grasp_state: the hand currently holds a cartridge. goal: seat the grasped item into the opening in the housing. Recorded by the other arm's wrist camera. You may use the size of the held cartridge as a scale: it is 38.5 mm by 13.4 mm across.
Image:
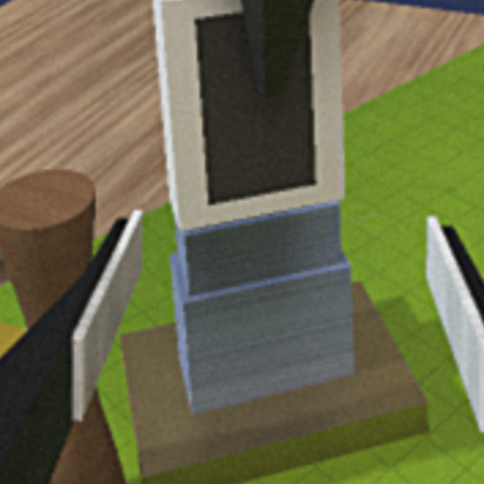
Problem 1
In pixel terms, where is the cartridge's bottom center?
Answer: (256, 198)
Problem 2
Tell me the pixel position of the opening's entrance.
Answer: (255, 201)
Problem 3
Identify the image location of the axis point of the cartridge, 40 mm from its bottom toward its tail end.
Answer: (247, 38)
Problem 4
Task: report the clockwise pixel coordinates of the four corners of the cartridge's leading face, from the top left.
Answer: (169, 198), (326, 168), (345, 198), (179, 231)
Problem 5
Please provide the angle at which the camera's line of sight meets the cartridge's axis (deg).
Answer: 57°
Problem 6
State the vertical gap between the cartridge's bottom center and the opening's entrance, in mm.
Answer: 22.7 mm
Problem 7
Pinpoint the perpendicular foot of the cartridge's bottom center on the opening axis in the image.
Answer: (251, 126)
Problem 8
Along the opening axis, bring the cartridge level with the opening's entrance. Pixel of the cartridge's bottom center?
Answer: (261, 282)
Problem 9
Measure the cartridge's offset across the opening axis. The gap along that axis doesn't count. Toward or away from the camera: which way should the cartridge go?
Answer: Away from the camera
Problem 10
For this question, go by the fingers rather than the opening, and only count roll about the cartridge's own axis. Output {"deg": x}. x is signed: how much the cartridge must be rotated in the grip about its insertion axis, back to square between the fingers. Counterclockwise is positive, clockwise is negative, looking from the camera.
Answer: {"deg": 21}
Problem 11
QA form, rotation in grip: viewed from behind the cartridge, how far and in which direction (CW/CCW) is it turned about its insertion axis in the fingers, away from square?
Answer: 21° CW
